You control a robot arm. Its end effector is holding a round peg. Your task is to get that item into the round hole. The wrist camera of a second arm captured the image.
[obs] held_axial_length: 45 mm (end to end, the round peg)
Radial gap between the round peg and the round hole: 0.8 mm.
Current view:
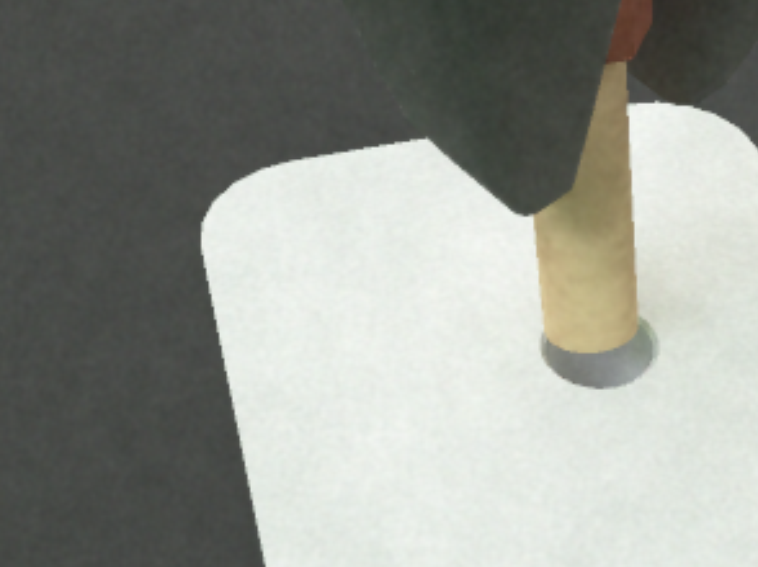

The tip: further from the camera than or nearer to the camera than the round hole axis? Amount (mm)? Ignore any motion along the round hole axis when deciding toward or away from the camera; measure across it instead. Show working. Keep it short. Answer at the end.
Tip at (591, 325), round hole at (599, 345)
Gap along the axis ≈ 2.0 mm
Pushed straight in, it lands at (590, 339)
Its miss has a component of 5.9 px further from the camera
Scale that way ≈ 6.86 px/mm
Offset = 5.9 / 6.86 = 0.9 mm
So: further, 0.9 mm
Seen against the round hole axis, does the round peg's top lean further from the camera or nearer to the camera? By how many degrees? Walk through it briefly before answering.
If it were straight, the round peg would be seen about 46° from end-on
It's seen about 56° from end-on
Its top leans 56 - 46 = 10° further from the camera, so its tip points nearer to the camera
So: further, 10°
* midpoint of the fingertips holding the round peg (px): (591, 117)
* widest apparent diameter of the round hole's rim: 109 px
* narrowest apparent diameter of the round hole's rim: 77 px
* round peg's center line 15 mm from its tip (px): (581, 196)
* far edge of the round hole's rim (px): (600, 307)
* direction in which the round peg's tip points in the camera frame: [0.05, 0.81, 0.59]
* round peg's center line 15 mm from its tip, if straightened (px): (595, 212)
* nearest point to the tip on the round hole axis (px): (600, 331)
